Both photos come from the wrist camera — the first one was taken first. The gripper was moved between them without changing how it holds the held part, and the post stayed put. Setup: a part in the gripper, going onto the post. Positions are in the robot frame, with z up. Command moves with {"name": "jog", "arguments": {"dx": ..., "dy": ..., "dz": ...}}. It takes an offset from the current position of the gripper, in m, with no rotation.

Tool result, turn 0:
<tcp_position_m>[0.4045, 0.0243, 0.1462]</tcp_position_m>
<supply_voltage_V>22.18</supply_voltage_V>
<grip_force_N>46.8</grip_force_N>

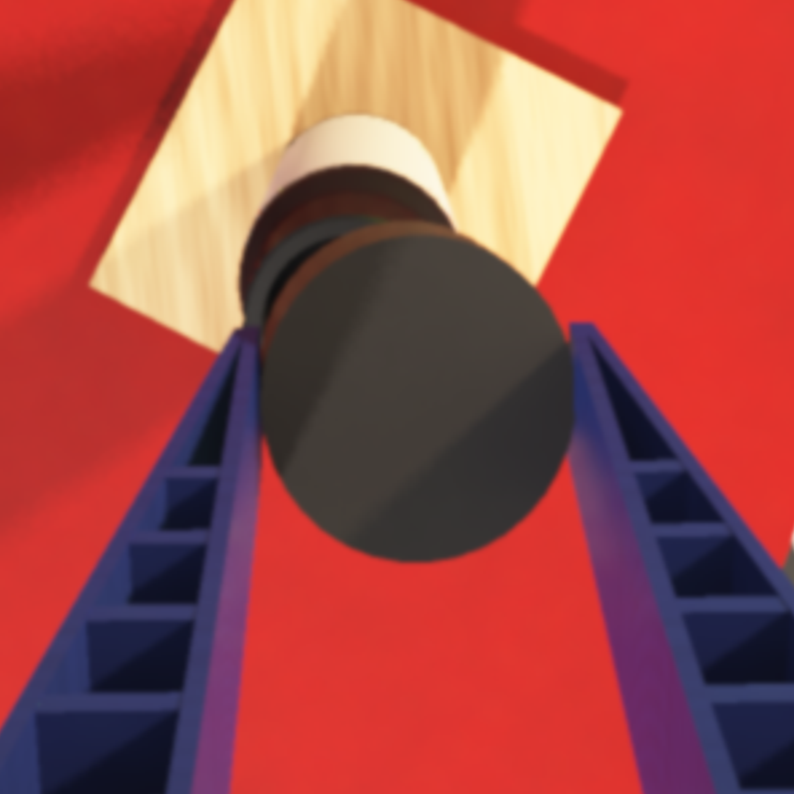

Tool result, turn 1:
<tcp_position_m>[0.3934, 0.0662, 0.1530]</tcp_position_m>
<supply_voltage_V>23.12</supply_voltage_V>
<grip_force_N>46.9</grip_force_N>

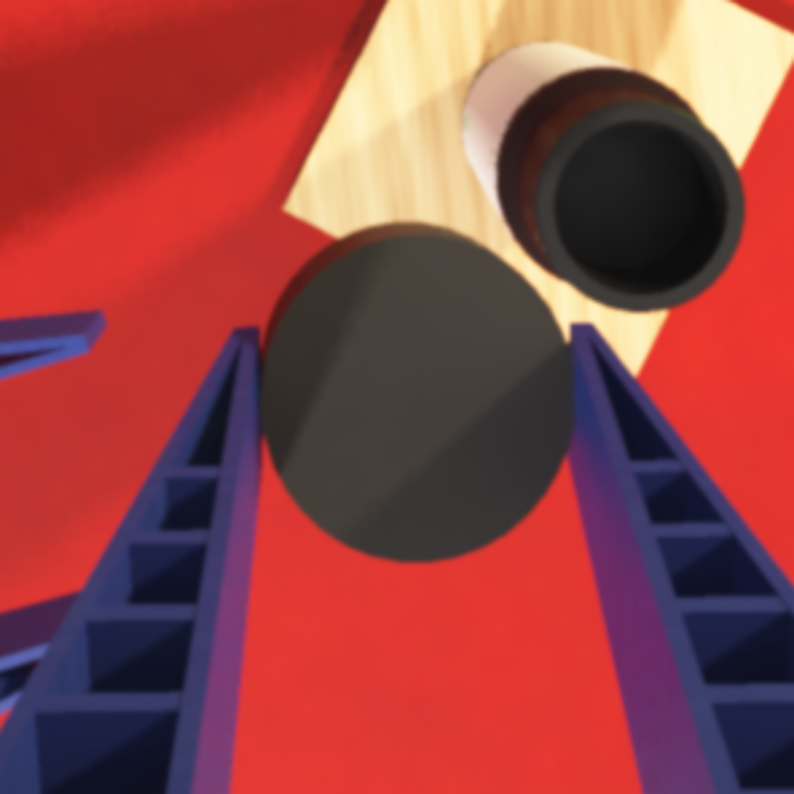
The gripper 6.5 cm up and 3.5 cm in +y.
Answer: {"name": "jog", "arguments": {"dx": 0.0000, "dy": 0.0350, "dz": 0.0650}}

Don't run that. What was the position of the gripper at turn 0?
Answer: [0.4045, 0.0243, 0.1462]
